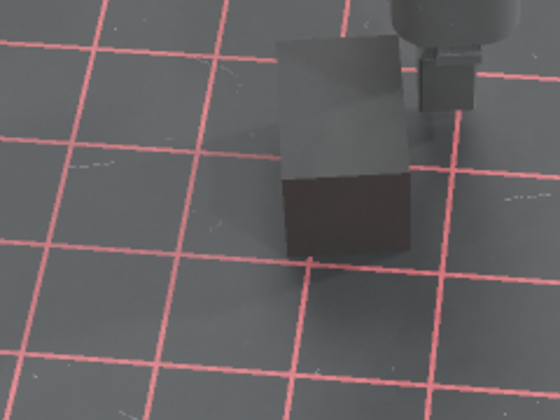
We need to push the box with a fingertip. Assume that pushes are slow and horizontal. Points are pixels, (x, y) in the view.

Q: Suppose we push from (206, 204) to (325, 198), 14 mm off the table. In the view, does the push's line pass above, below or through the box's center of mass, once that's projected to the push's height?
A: Below it

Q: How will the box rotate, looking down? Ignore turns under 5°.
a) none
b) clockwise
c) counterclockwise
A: c
